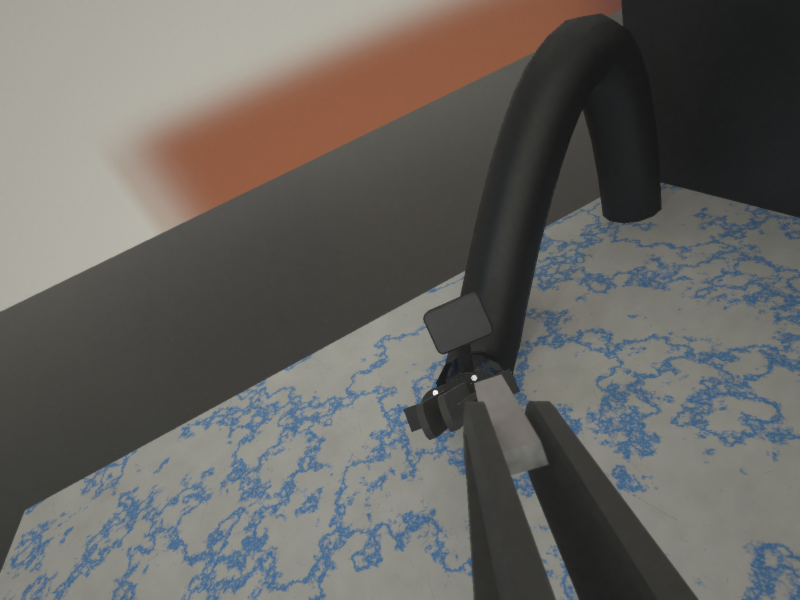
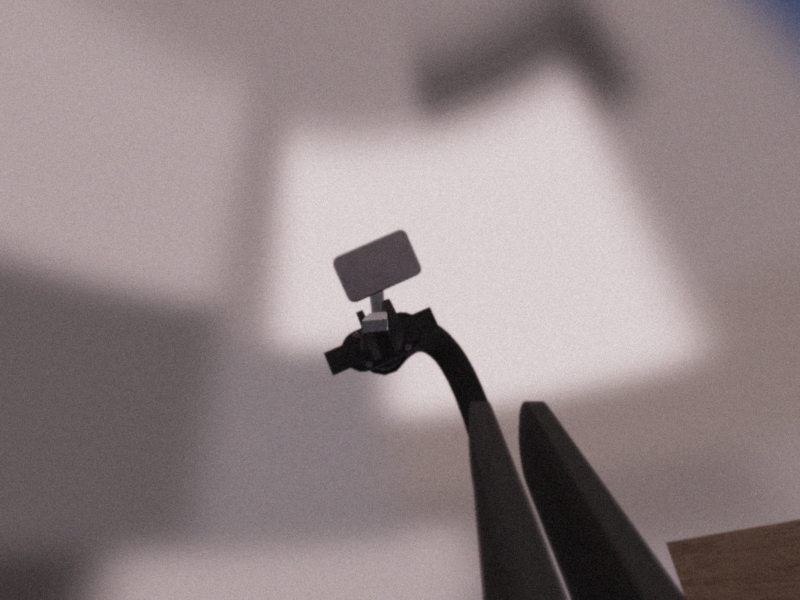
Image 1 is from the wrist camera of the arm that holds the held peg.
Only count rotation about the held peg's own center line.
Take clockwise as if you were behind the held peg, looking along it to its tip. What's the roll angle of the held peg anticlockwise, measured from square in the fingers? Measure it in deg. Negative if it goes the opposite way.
18
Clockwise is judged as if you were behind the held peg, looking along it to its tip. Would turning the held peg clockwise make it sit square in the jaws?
yes
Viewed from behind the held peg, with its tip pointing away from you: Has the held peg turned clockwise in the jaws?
no
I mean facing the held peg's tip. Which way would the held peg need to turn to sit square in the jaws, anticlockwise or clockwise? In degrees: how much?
anticlockwise, 18 deg
